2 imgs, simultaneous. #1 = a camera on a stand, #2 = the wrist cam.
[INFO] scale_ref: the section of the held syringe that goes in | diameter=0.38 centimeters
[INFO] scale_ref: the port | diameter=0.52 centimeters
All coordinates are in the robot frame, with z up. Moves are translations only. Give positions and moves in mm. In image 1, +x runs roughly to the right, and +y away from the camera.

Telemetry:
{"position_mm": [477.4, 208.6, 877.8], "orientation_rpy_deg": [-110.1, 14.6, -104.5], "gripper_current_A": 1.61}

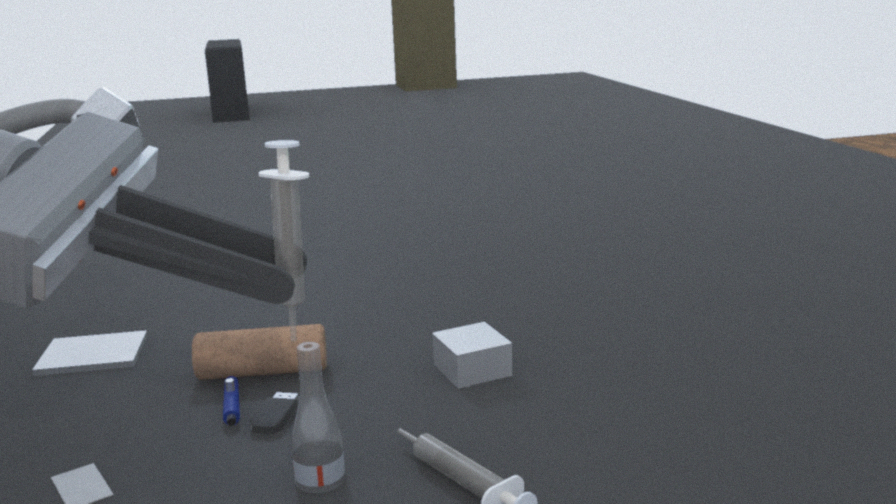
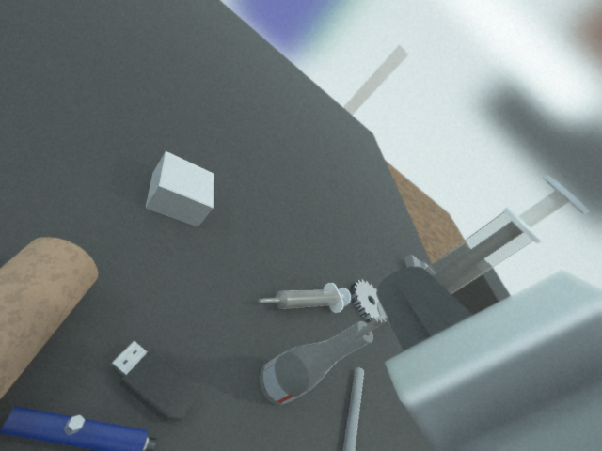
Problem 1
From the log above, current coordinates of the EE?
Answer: [477.4, 208.6, 877.8]
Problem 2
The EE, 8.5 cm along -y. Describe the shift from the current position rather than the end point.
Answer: [0.0, -85.0, 0.0]
